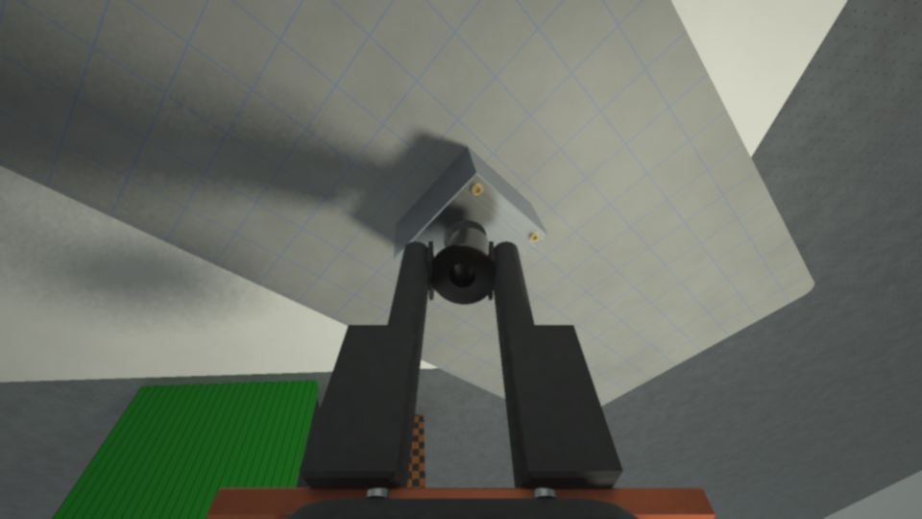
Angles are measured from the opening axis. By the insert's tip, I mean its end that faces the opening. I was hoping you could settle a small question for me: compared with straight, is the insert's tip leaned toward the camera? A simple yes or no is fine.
No
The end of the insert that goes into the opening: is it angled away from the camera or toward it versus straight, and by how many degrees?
Away from the camera, 15°
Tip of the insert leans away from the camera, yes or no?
Yes
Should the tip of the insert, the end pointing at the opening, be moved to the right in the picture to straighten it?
No
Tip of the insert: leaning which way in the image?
Right
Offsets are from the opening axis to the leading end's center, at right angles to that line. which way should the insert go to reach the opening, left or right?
left
